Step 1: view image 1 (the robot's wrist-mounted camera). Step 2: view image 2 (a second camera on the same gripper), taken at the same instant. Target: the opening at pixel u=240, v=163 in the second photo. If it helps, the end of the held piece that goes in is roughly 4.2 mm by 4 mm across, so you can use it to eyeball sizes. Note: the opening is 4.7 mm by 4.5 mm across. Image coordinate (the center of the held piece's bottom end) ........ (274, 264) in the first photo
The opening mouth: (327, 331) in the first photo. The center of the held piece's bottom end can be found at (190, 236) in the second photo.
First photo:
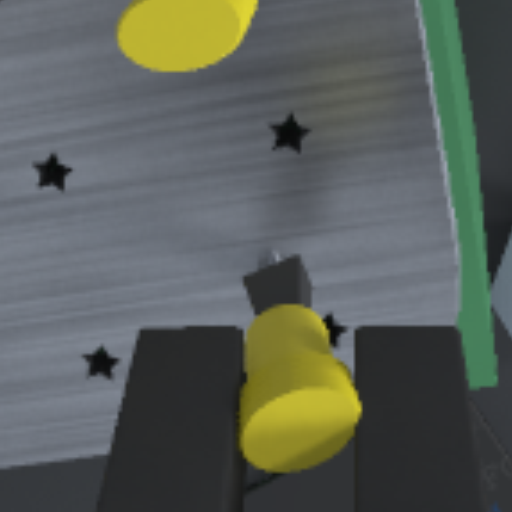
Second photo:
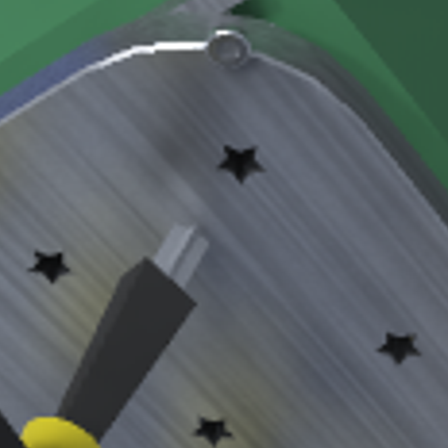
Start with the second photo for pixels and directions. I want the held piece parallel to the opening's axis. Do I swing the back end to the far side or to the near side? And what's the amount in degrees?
0°
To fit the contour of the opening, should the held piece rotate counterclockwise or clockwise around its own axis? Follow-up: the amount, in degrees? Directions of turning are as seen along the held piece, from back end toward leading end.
Clockwise, 12°
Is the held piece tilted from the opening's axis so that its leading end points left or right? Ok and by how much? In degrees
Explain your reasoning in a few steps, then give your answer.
Leading end at (190, 236)
30 mm back along its center line: (85, 415)
If it were straight, that would be at (147, 433)
The difference has a component of 64.6 px left
At about 10.69 px/mm, that's 64.6 / 10.69 = 6.0 mm
Its back end leans asin(6.0 / 30) = 12° that way, so its leading end points right
=> Right, 12°
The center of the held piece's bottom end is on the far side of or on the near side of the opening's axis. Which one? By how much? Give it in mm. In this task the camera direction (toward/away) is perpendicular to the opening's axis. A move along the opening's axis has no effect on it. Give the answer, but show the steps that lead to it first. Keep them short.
The second photo: leading end at (190, 236), opening at (240, 163)
The first photo: leading end at (274, 264), opening at (327, 331)
Let g be the gap along the axis, d the offset away from the second photo's camera, and s the offset to the right in the second photo
s ≈ -3.6 mm
In the second photo it looks 8.7 mm out along the axis: 0.59 g + 0.81 d + 0.01 s = 8.7
In the first photo it looks -7.3 mm out along the axis: 0.42 g - 0.44 d + 0.79 s = -7.3
Solving: g = 0.4 mm, d = 10.5 mm
=> Far side, 10.5 mm
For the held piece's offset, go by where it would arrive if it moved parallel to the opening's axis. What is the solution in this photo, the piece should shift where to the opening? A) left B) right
B
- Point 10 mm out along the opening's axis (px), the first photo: (322, 366)
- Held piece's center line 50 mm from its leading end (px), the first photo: (292, 385)
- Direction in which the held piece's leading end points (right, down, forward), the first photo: [-0.08, -0.31, 0.95]
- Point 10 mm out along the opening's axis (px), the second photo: (229, 222)
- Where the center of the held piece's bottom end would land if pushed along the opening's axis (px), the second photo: (190, 234)
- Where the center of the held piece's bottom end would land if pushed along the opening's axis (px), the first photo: (275, 262)
